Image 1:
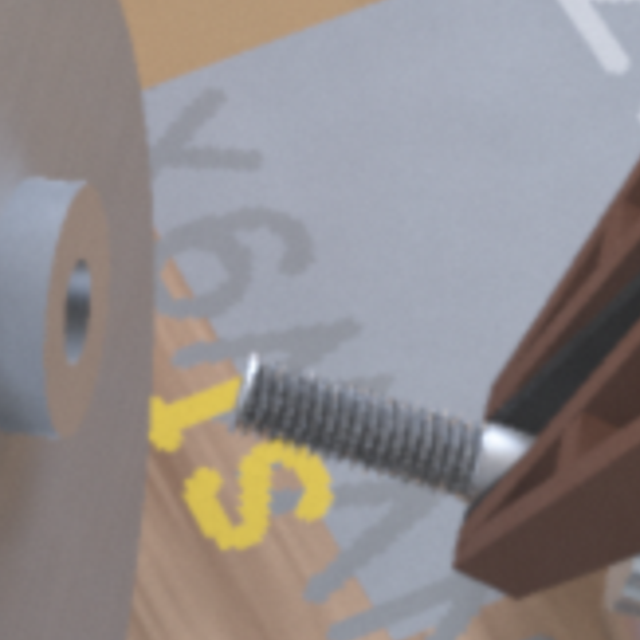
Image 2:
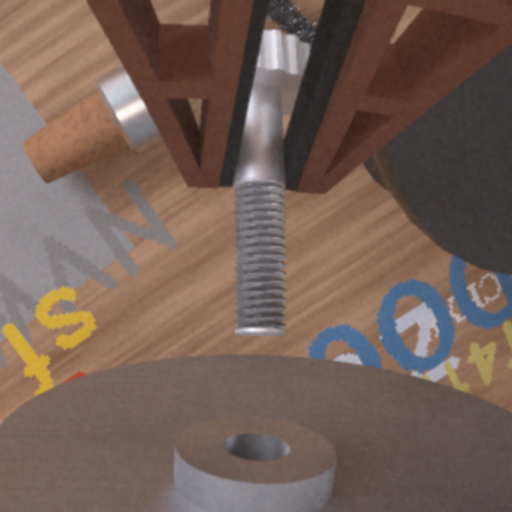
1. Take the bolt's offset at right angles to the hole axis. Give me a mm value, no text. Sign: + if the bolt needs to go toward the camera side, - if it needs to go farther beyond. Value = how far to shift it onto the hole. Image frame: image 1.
6.0

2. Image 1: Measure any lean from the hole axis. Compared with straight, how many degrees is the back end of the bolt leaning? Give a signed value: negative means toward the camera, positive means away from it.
+14°

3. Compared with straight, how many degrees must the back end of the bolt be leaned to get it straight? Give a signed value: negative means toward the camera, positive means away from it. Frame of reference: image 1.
-14°

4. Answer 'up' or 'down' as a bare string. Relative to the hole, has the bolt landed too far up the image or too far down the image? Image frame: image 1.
down

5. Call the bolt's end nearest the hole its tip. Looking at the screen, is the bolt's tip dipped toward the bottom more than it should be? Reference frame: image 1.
No

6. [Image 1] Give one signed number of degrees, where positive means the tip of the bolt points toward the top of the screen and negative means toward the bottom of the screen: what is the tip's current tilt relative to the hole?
11
